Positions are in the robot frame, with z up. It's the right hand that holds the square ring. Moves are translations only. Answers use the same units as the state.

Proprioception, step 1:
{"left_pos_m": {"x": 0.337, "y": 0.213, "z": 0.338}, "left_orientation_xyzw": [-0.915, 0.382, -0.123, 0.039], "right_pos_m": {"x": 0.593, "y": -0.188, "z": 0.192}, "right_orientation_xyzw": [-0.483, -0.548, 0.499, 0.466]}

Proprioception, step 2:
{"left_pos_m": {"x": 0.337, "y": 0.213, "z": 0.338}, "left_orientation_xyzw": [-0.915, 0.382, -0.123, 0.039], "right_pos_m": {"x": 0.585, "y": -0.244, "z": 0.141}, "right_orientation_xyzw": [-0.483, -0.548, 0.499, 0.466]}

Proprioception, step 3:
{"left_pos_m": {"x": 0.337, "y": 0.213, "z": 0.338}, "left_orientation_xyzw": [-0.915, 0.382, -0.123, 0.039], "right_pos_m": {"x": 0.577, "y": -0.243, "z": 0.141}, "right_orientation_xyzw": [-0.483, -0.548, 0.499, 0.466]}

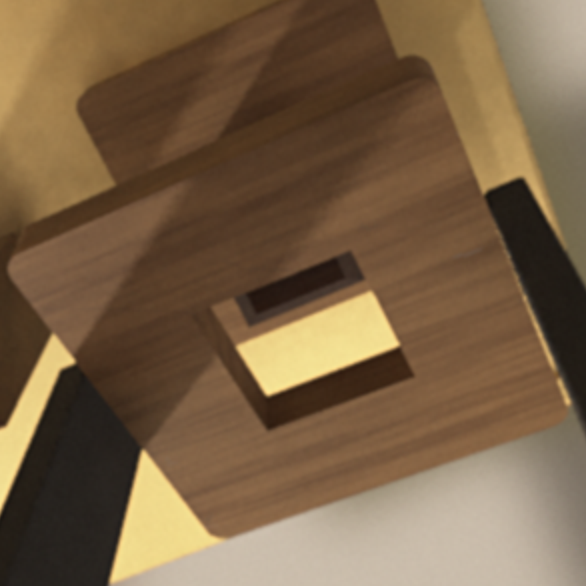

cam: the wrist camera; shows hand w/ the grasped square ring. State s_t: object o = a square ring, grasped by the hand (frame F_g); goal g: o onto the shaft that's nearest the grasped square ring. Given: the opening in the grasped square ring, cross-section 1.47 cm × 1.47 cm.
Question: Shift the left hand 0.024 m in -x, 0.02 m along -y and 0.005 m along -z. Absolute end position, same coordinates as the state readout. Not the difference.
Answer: {"x": 0.313, "y": 0.193, "z": 0.333}
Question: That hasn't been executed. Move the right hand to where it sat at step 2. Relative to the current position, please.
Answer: {"x": 0.008, "y": -0.001, "z": 0.000}
